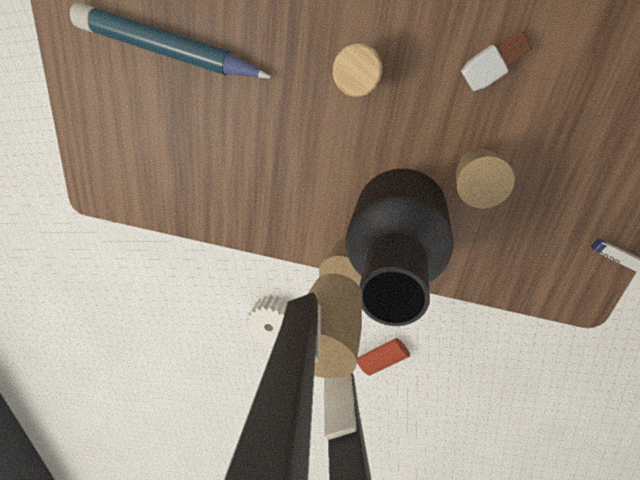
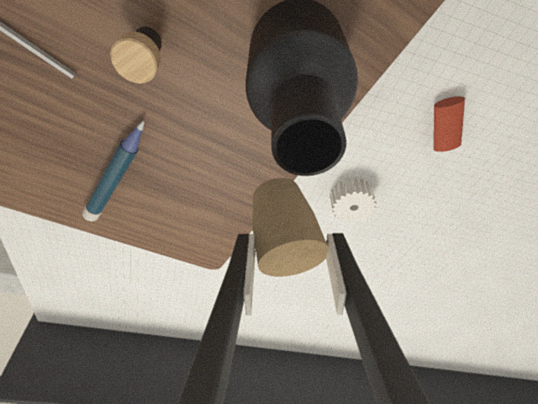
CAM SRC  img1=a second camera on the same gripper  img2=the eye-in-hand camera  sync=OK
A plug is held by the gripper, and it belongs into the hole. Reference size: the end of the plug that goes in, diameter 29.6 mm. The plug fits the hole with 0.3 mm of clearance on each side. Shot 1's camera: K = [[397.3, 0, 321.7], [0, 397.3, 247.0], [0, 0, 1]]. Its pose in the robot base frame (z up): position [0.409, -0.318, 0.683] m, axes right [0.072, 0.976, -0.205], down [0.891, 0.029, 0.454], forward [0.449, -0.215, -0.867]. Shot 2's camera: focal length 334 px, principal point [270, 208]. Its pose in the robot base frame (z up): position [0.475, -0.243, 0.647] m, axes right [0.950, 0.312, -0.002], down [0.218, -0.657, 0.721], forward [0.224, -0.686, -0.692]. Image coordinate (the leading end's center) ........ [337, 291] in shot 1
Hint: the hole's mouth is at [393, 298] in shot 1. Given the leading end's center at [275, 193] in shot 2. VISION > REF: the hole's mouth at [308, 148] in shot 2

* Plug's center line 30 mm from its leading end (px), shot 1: [322, 342]
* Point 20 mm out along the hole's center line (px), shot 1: [390, 324]
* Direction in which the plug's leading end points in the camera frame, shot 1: [0.24, -0.65, 0.73]
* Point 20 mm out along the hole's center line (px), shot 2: [312, 176]
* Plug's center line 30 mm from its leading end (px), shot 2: [290, 246]
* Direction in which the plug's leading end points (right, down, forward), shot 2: [-0.20, -0.79, 0.58]
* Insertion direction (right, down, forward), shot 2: [0.00, -0.72, 0.69]
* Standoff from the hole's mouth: 7.3 mm
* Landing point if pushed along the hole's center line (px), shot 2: [275, 183]
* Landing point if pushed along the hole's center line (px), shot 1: [340, 282]
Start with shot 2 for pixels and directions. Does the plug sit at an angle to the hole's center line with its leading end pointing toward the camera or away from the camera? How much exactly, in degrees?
Toward, 8.6°
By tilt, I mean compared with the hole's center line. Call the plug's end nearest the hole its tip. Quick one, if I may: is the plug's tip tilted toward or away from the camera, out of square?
Toward
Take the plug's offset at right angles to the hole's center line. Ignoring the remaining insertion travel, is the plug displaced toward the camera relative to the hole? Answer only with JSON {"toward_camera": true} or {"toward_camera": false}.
{"toward_camera": false}
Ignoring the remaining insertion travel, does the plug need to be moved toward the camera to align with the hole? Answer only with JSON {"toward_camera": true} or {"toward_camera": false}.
{"toward_camera": true}
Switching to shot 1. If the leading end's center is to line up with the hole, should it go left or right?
Right
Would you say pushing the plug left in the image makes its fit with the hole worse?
Yes
